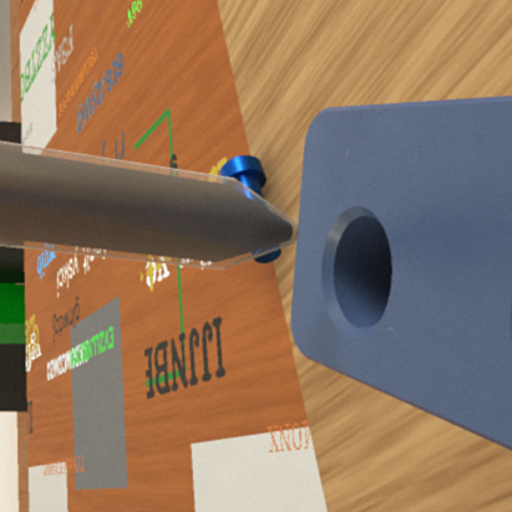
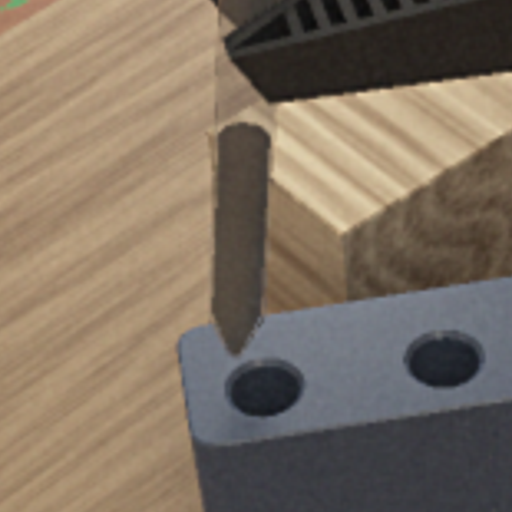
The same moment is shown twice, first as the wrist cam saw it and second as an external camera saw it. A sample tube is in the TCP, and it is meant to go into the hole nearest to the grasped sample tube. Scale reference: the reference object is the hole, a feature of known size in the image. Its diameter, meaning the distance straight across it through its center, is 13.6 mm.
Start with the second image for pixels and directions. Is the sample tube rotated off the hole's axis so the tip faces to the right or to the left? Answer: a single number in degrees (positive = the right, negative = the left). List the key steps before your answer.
Tip at (234, 354)
50 mm back along its center line: (244, 138)
If it were straight, that would be at (206, 157)
The difference has a component of 40.5 px to the right
At about 5.66 px/mm, that's 40.5 / 5.66 = 7.2 mm
Its back end leans asin(7.2 / 50) = 8° that way, so its tip points to the left
Answer: -8
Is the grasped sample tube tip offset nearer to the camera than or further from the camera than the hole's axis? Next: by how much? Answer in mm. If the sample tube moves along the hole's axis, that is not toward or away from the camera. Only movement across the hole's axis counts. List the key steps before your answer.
The second image: tip at (234, 354), hole at (264, 387)
The first image: tip at (292, 232), hole at (354, 271)
Let g be the gap along the axis, d the offset away from the second image's camera, and s the offset to the right in the second image
s ≈ -4.9 mm
In the second image it looks 7.0 mm out along the axis: 0.69 g + 0.73 d + 0.01 s = 7.0
In the first image it looks -4.6 mm across the axis (down is positive): -0.99 d + 0.14 s = -4.6
Solving: g = 6.0 mm, d = 4.0 mm
Answer: Further, 4.0 mm
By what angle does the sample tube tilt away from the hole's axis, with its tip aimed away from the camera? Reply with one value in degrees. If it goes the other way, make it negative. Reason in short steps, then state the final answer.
If it were straight, the sample tube would be seen about 44° from end-on
It's seen about 50° from end-on
Its back end leans 50 - 44 = 6° further from the camera, so its tip points nearer to the camera
Answer: -6
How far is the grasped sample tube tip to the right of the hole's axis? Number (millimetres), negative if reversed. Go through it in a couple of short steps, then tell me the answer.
Tip at (234, 354), hole at (264, 387)
Gap along the axis ≈ 6.1 mm
Pushed straight in, it lands at (237, 376)
Its miss has a component of 25.2 px to the left
Scale that way ≈ 5.17 px/mm
Offset = 25.2 / 5.17 = 4.9 mm
Answer: -4.9
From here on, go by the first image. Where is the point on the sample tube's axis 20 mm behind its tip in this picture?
(148, 213)
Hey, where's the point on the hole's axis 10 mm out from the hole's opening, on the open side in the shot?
(278, 269)
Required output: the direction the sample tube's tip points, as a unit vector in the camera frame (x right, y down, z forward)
[0.90, 0.11, 0.42]
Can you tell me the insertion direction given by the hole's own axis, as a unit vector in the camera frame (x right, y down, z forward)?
[0.96, 0.03, 0.28]
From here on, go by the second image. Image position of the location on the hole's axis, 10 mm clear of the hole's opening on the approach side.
(259, 351)
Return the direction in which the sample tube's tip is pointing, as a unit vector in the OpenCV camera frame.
[-0.03, 0.75, 0.66]
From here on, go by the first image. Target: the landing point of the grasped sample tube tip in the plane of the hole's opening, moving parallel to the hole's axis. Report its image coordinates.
(336, 234)
